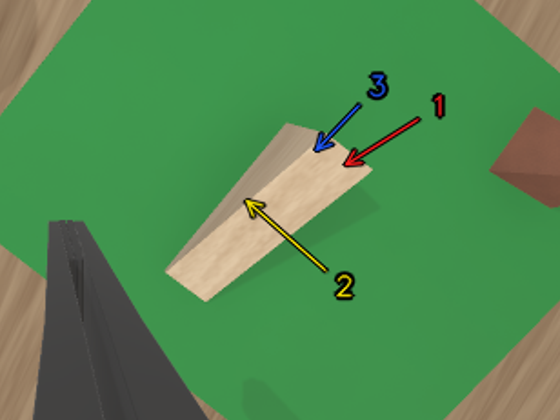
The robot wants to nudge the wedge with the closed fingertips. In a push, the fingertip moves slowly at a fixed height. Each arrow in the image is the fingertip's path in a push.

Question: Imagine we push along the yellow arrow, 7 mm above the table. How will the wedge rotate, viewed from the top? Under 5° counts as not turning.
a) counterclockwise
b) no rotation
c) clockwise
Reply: c
